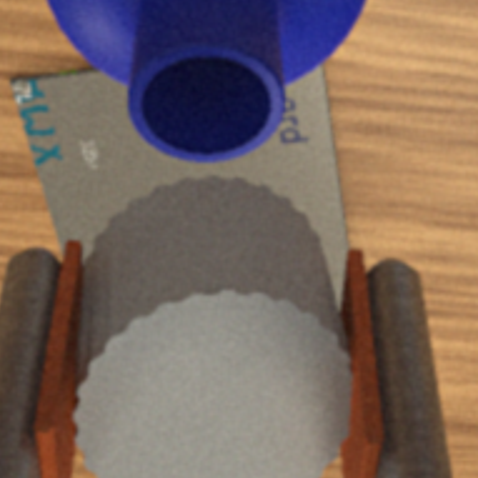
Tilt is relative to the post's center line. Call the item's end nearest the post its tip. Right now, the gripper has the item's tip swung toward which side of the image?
Left
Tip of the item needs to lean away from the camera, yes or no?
No
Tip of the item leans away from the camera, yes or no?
Yes
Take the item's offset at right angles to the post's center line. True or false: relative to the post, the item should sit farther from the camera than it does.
False
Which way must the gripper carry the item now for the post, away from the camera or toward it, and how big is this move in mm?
Toward the camera, 6.6 mm.
